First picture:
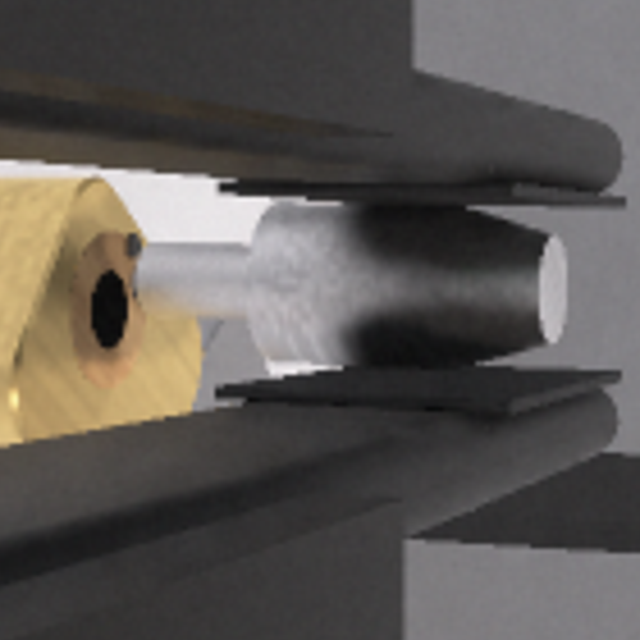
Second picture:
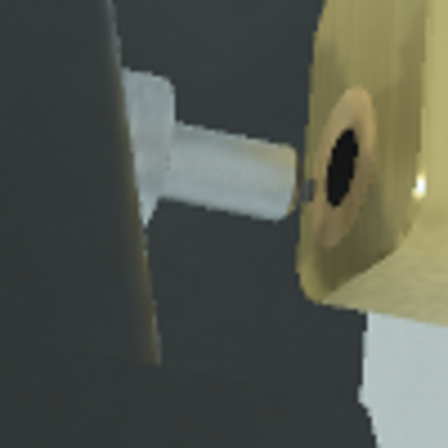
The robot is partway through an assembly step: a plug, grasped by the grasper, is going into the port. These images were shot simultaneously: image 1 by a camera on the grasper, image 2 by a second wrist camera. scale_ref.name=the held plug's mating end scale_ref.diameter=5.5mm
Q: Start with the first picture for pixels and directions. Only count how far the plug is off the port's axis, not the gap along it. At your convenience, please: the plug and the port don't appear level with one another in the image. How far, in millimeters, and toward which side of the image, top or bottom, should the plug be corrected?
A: Toward the bottom, 2 mm
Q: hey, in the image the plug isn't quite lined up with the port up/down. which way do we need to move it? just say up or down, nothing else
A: down
